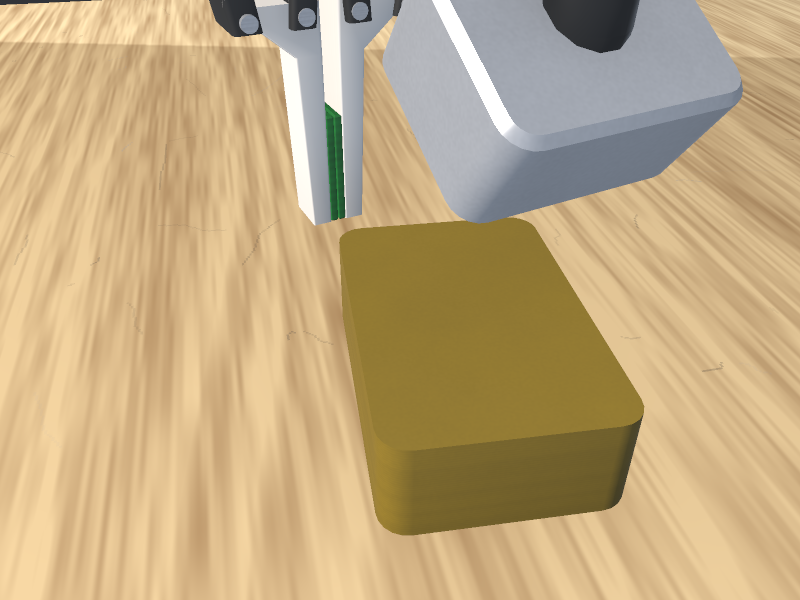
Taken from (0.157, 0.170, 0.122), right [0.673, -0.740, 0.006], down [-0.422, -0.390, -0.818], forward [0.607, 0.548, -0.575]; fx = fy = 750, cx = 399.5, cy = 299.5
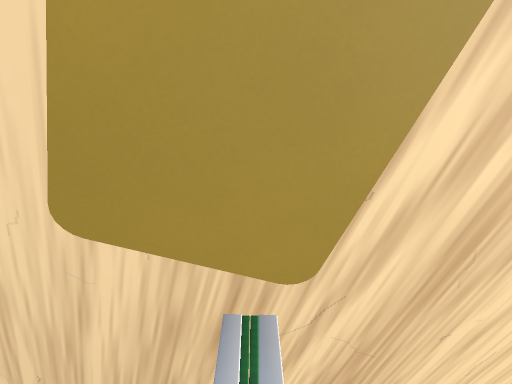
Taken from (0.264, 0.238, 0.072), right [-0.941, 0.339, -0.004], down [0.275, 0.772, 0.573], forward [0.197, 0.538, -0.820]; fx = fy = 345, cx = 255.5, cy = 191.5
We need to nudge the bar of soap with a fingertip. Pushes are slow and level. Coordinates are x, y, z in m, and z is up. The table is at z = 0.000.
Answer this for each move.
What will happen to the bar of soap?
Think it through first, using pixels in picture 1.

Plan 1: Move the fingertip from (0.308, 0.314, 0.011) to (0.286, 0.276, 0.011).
Center of mass: (466, 350)
Path: (379, 205) to (426, 281)
Looking along the push, its line passes 0.001 m left of the center of mass.
That leaves almost no lever to turn it.
Answer: It slides along with almost no turn.
